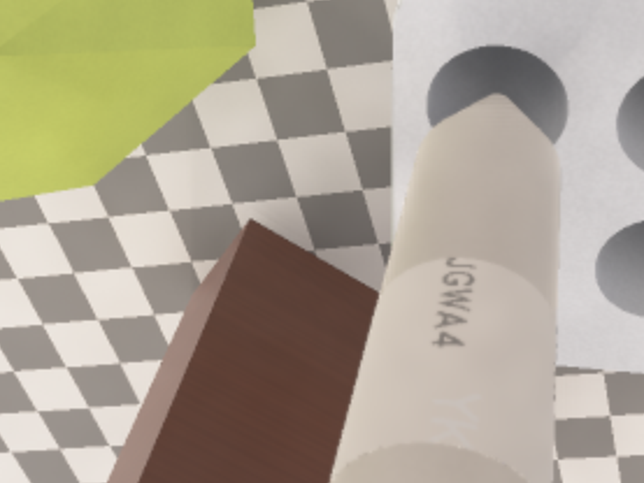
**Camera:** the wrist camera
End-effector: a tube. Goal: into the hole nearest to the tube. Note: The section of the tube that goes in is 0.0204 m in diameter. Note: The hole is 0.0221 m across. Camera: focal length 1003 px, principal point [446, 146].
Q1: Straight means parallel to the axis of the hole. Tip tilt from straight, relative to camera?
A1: 2° away from the camera.
